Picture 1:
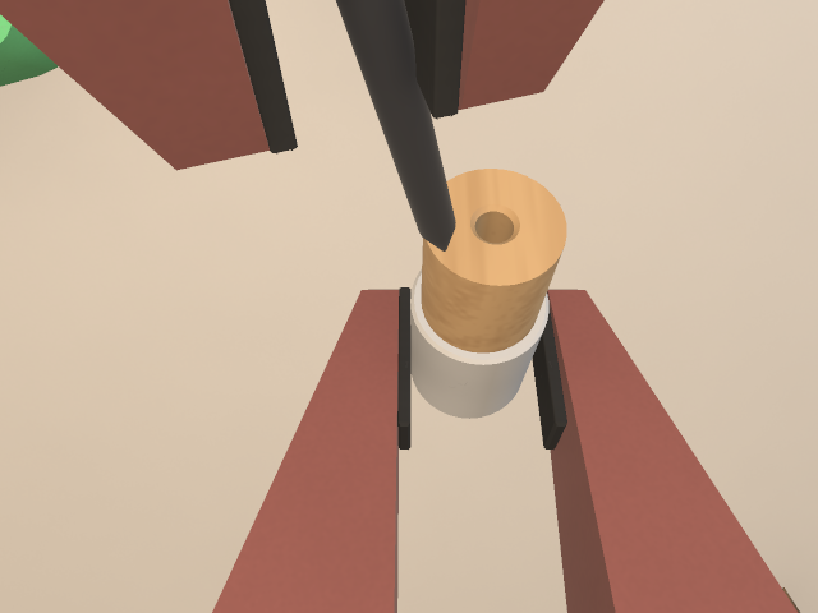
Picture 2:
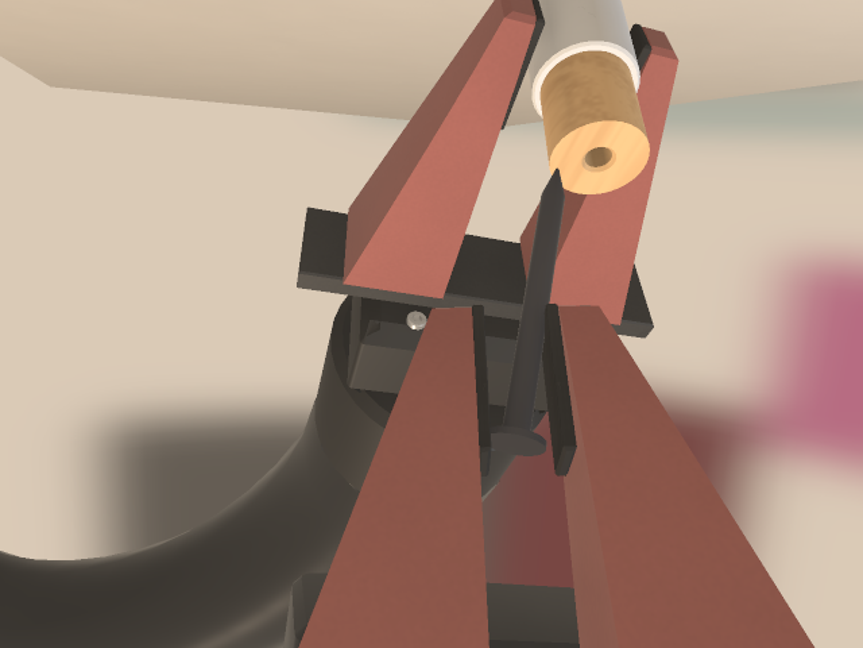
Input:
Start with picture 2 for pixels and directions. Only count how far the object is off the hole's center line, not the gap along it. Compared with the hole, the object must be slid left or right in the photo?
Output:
Right

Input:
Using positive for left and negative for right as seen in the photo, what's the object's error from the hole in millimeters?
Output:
+7 mm

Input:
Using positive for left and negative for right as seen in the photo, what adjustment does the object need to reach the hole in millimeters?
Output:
-7 mm

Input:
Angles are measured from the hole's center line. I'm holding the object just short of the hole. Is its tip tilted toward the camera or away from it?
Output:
Toward the camera.

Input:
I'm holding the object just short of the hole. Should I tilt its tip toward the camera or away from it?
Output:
Away from the camera.

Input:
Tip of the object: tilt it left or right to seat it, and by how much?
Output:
Left by 12.9°
